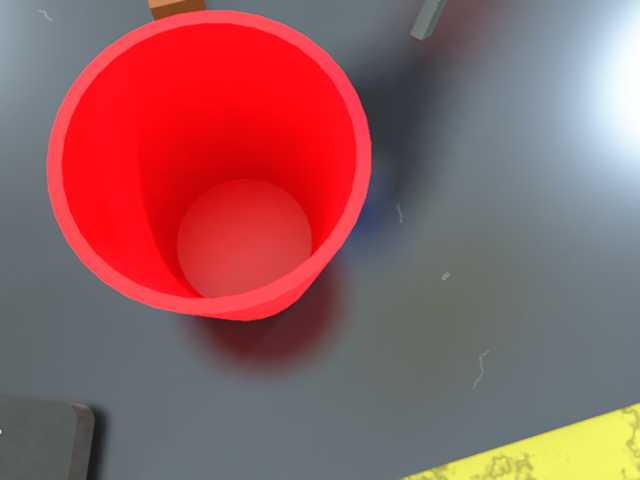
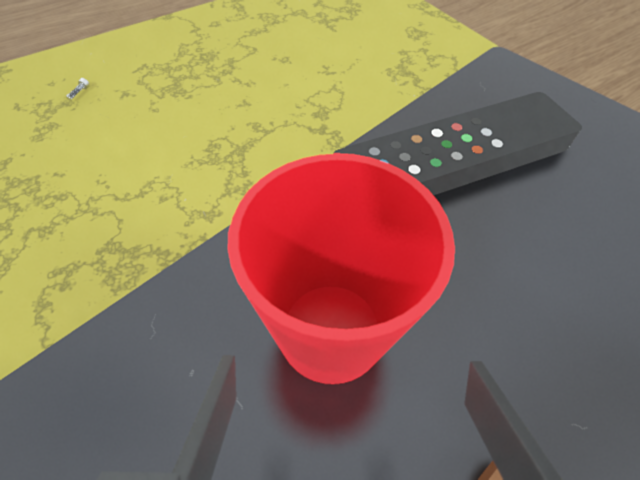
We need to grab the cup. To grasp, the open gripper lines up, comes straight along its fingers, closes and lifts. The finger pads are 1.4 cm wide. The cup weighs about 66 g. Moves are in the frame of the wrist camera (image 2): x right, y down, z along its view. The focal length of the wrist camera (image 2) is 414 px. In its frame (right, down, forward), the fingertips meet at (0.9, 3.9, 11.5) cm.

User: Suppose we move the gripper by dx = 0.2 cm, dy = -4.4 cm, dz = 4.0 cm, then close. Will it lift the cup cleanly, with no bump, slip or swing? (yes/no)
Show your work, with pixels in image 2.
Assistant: Open fingertips: (264, 224) and (434, 228)
Their height above the table: 8.3 cm
Way in: a finger hits the cup at (450, 258).
Answer: no

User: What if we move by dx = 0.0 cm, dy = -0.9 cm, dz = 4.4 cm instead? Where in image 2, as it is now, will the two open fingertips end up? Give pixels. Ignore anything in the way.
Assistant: (259, 315) and (425, 319)

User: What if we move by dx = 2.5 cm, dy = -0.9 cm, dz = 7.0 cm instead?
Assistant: (323, 304) and (465, 308)

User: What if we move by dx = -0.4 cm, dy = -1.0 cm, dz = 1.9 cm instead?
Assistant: (236, 325) and (433, 329)

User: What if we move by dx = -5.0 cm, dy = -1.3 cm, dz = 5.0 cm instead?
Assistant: (136, 302) and (297, 306)
